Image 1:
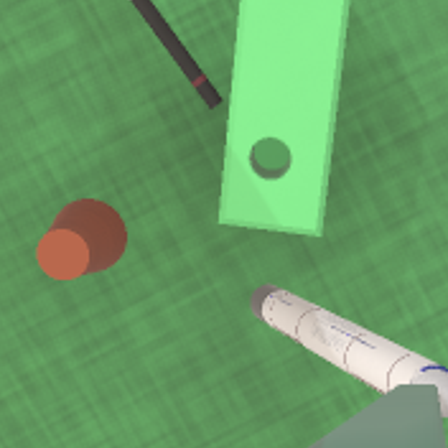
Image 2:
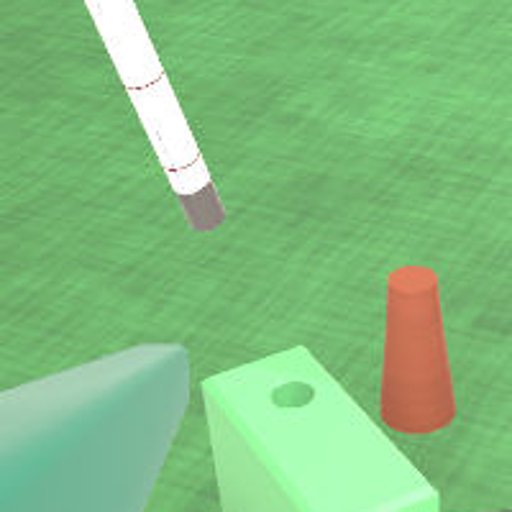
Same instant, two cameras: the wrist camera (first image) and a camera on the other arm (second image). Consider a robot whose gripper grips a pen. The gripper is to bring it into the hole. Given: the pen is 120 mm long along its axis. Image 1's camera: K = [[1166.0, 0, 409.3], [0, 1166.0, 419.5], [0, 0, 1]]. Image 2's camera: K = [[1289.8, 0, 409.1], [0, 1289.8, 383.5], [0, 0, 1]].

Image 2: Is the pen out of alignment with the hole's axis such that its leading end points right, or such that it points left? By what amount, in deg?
Right, 13°
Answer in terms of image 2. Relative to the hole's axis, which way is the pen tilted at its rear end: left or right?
Left
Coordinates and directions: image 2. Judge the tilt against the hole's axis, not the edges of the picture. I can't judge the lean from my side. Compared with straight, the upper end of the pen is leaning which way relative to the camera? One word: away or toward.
toward
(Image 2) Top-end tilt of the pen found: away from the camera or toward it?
The top end is tilted 8° toward the camera.
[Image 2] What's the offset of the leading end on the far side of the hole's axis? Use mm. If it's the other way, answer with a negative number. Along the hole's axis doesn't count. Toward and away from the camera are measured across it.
28
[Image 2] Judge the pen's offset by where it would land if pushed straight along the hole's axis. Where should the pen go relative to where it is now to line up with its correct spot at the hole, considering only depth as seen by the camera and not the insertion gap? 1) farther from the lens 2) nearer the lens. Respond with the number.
2
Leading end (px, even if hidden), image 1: [267, 302]
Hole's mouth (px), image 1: [270, 159]
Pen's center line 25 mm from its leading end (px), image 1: [296, 318]
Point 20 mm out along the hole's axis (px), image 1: [269, 163]
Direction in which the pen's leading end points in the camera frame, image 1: [-0.37, -0.23, 0.90]
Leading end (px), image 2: [209, 221]
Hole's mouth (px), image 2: [292, 393]
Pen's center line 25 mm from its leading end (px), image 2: [170, 135]
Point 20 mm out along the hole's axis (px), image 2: [283, 321]
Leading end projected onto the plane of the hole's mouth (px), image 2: [225, 332]
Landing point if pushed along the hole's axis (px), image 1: [268, 282]
